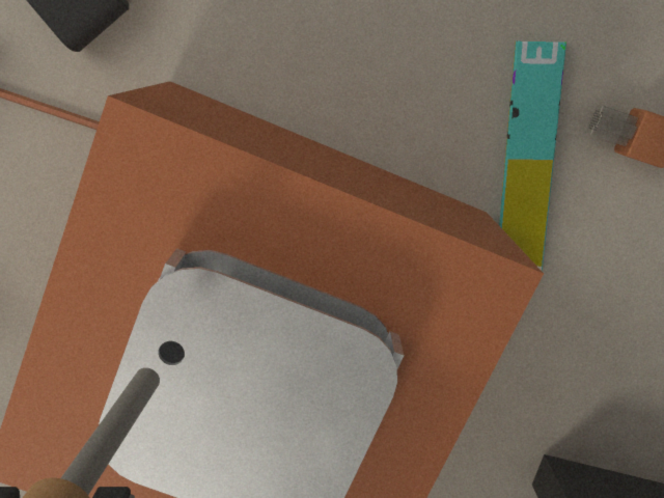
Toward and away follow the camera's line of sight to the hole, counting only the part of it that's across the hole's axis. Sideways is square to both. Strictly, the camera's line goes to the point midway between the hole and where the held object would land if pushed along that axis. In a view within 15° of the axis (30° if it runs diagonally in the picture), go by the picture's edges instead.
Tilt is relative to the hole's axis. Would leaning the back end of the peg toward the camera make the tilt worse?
No
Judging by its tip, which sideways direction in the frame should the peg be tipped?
Left
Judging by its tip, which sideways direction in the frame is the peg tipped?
Right
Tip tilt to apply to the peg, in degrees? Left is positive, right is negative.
+4°
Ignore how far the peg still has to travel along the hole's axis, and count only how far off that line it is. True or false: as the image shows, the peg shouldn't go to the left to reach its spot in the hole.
True
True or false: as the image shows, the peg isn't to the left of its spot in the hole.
False
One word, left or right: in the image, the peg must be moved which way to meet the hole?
right
